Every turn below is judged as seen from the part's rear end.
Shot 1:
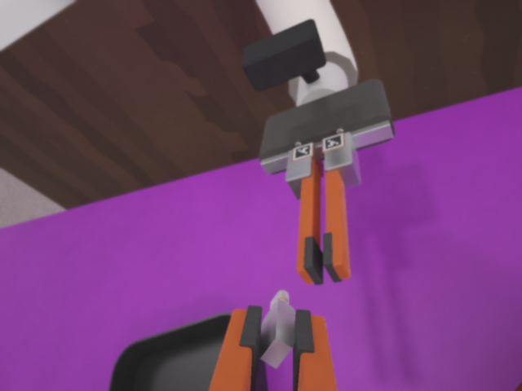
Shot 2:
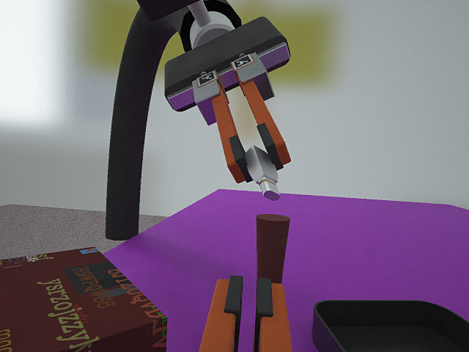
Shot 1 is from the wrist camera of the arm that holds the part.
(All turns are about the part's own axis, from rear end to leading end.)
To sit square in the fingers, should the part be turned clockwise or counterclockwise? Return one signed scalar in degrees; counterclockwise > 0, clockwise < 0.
30
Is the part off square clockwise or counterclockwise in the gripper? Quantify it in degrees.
Clockwise, 30°
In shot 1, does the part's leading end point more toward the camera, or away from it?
Away
